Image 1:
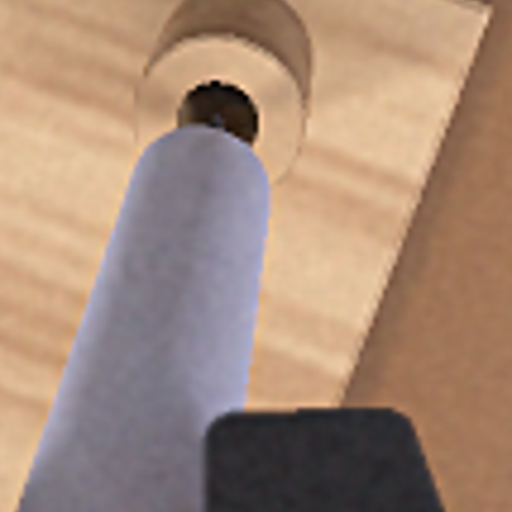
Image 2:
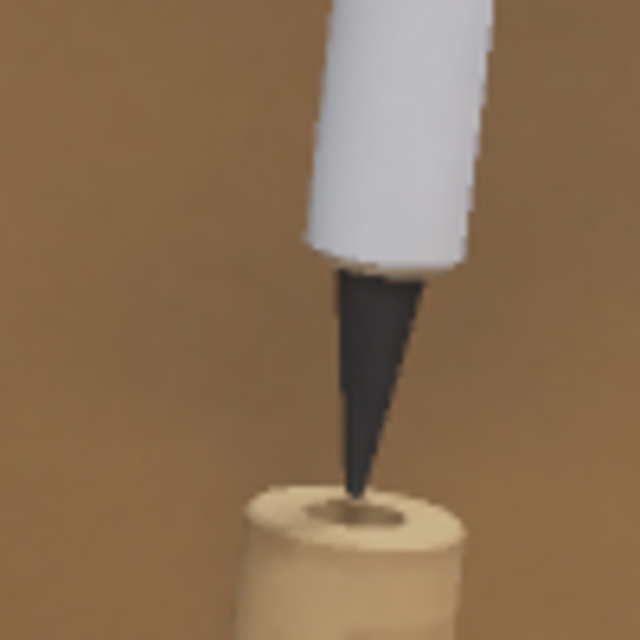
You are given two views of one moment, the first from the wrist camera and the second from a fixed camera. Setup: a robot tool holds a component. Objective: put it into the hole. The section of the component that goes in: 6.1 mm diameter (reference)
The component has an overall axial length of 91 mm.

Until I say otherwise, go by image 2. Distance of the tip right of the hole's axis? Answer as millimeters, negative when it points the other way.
-0.2
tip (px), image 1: [216, 123]
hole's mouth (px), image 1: [217, 121]
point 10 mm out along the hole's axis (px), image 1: [207, 161]
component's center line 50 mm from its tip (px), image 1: [151, 401]
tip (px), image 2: [354, 495]
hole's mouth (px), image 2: [355, 514]
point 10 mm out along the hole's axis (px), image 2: [371, 366]
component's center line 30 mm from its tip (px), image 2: [407, 46]
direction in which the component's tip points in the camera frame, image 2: [-0.10, 0.97, 0.22]
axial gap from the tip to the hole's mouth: 1.2 mm
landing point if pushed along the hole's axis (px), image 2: [352, 513]
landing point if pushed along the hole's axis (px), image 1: [217, 118]
